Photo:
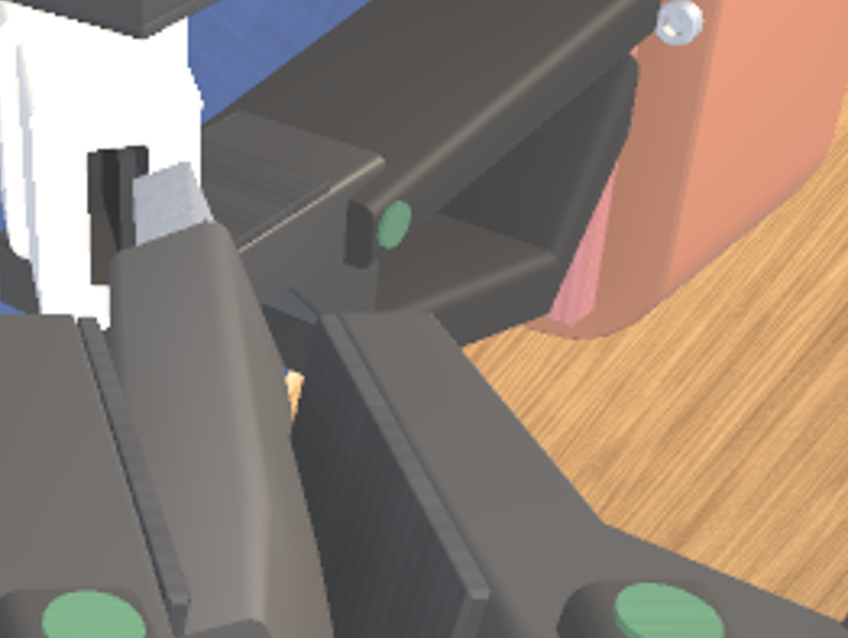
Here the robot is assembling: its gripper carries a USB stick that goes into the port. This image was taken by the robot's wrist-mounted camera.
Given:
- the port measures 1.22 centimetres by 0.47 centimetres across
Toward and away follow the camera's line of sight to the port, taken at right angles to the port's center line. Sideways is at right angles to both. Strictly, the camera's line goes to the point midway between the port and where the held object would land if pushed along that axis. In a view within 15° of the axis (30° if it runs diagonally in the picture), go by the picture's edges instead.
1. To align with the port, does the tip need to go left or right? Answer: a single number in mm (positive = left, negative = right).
5

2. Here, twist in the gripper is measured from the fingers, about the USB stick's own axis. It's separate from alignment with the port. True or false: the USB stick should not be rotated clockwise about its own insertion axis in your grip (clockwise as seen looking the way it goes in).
False

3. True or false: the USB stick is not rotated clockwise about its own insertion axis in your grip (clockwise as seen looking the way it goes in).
True

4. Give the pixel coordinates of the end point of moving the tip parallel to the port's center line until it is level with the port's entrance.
(181, 217)

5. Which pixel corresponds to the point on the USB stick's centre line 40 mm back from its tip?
(226, 575)

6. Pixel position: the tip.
(187, 232)

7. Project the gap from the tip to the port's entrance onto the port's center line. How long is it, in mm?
2 mm

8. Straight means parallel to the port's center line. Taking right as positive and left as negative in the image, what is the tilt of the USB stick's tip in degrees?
6.4°

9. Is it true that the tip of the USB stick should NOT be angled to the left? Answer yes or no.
no

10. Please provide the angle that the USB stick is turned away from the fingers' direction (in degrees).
9.4 degrees

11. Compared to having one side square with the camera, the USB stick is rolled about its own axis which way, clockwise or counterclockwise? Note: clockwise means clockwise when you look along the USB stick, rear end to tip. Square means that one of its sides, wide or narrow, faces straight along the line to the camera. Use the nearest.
Counterclockwise

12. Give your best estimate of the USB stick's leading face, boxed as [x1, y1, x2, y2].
[131, 157, 241, 303]

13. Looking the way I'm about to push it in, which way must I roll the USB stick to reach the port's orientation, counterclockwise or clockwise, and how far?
Clockwise, 19.6°.
